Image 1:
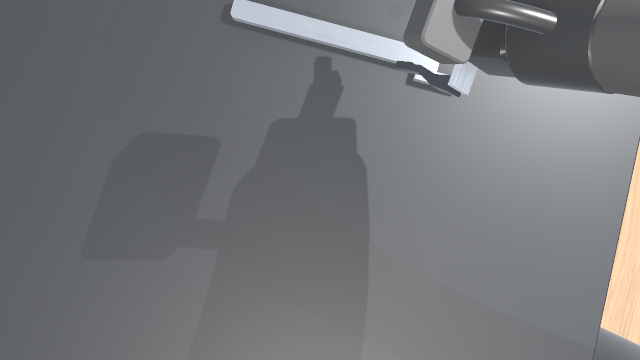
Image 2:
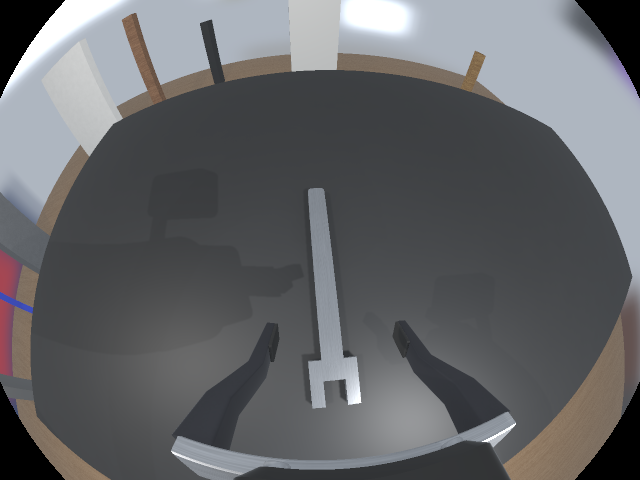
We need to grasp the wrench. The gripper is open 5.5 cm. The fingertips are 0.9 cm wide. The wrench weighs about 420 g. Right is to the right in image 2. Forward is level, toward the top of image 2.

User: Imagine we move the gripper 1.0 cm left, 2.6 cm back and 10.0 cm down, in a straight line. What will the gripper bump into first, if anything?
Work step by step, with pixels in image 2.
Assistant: Path of the gripper's tip: [337, 332] to [316, 366]
Height above the table: 9.9 cm to -0.1 cm
After 8.9 cm, a finger hits the wrench at [352, 366].
Answer: The wrench

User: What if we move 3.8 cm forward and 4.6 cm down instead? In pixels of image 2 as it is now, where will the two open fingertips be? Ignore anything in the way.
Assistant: [291, 282] and [367, 282]

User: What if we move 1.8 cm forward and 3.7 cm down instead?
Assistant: [289, 308] and [372, 307]

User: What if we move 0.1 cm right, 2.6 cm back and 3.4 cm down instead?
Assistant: [288, 375] and [378, 373]

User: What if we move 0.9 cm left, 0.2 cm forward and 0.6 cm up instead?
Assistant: [258, 324] and [379, 324]

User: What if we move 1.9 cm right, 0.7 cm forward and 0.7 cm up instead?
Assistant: [320, 316] and [433, 309]

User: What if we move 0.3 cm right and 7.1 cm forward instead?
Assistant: [293, 206] and [383, 208]

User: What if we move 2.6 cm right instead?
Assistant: [333, 332] and [438, 323]

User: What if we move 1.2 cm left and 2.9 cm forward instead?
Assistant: [258, 273] and [365, 274]
